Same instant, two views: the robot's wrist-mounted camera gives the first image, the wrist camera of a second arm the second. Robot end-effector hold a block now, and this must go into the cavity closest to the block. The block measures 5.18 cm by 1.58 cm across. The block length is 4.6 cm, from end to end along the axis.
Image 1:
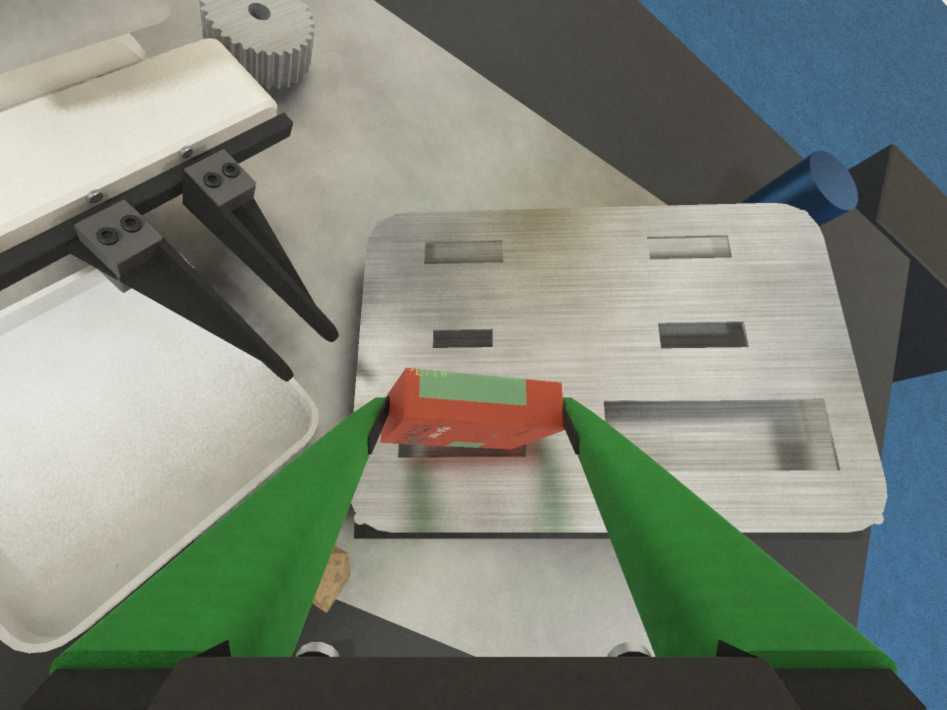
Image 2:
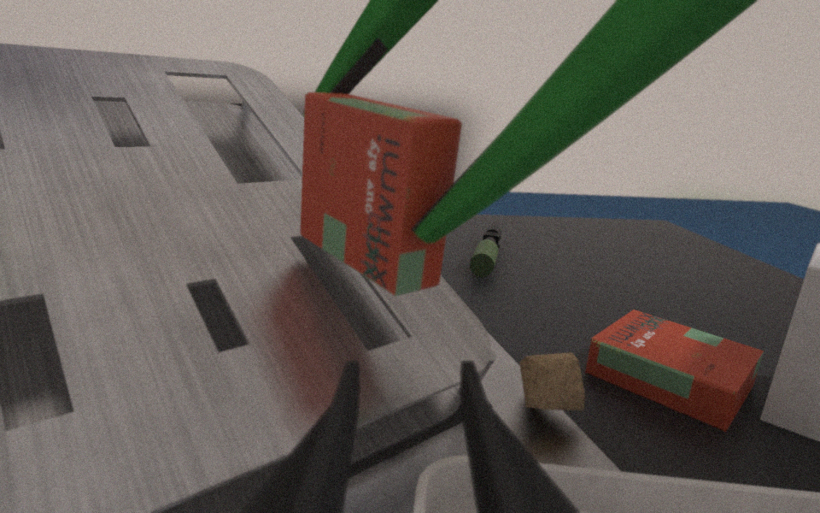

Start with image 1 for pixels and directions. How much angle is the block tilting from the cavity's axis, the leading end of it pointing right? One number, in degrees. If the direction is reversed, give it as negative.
-20.9
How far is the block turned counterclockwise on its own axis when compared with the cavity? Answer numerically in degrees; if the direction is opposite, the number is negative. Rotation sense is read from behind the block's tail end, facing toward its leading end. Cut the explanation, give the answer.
0.0
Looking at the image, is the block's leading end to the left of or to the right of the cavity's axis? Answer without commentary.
Left
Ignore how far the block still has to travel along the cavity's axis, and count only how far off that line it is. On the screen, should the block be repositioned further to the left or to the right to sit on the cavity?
It should be repositioned further to the right.
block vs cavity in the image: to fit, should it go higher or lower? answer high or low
low
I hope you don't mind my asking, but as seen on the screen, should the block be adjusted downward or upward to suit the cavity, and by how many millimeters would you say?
Downward, 1.5 mm
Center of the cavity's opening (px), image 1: [462, 436]
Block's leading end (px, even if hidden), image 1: [448, 426]
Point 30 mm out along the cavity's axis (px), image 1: [456, 422]
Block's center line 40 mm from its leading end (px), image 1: [482, 403]
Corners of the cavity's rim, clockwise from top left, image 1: [399, 416], [525, 415], [526, 456], [397, 457]
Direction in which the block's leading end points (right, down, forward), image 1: [-0.32, 0.30, 0.90]
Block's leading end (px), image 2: [363, 259]
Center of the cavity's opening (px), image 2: [348, 284]
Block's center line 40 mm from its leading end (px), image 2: [374, 127]
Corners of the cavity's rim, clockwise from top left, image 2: [290, 237], [332, 231], [412, 336], [367, 351]
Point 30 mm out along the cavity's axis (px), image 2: [373, 212]
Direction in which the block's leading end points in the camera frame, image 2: [-0.11, 0.93, 0.36]
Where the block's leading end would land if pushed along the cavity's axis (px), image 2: [351, 294]
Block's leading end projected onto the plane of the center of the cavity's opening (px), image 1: [451, 432]
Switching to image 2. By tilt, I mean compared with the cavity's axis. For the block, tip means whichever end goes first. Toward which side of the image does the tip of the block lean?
Right
